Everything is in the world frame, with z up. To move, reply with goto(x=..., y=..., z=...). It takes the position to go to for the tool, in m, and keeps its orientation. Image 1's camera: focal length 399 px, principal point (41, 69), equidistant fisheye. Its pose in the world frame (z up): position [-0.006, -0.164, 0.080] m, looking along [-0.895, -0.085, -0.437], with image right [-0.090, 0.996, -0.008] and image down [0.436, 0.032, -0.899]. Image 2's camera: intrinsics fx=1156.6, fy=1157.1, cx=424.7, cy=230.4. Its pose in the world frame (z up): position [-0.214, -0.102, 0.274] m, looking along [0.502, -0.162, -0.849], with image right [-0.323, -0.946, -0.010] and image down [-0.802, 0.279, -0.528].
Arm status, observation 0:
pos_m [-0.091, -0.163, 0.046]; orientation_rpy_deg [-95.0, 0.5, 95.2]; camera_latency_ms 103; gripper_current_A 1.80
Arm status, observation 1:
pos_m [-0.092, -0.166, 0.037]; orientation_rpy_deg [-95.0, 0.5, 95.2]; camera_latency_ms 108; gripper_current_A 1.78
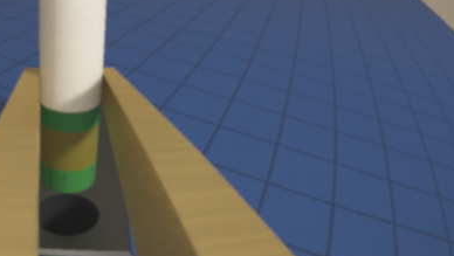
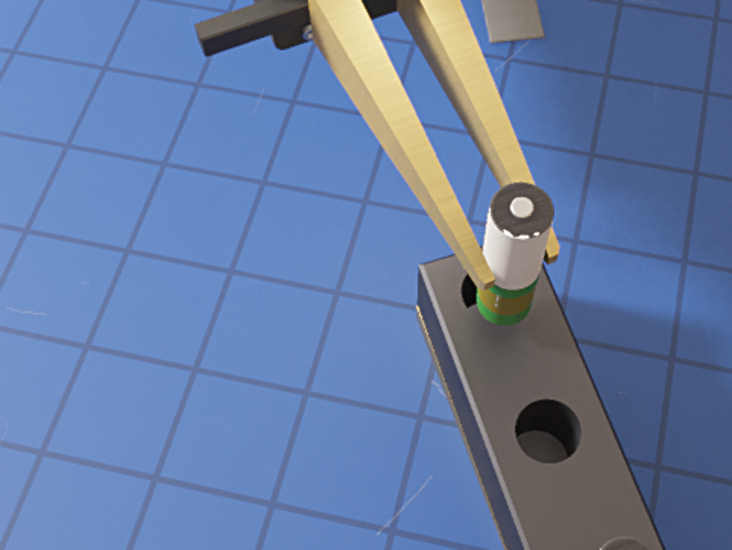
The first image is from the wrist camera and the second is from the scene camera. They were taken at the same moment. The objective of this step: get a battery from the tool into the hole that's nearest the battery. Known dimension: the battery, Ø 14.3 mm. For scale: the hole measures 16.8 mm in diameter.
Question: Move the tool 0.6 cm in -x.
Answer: goto(x=-0.098, y=-0.166, z=0.037)
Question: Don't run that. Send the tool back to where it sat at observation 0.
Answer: goto(x=-0.091, y=-0.163, z=0.046)
